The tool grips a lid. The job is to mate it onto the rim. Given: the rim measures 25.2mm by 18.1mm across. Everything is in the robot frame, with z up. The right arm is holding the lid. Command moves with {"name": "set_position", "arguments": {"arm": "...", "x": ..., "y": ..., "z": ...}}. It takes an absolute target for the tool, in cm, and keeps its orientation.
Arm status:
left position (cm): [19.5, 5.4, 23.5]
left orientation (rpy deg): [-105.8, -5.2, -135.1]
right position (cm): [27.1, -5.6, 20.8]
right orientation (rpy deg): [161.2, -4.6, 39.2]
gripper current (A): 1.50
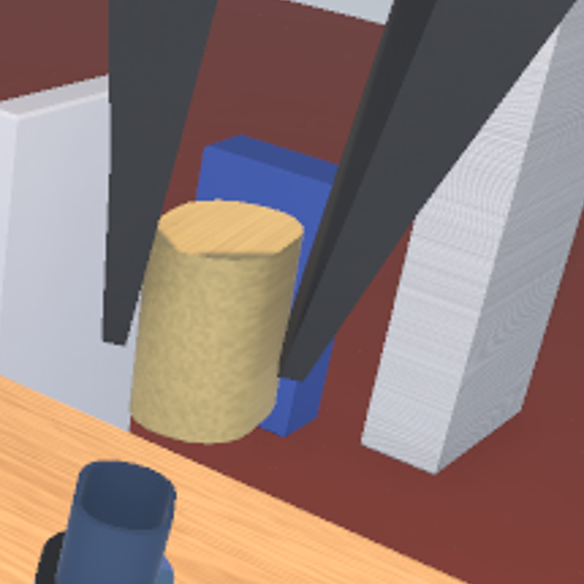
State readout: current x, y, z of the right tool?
[27.1, -5.6, 20.8]
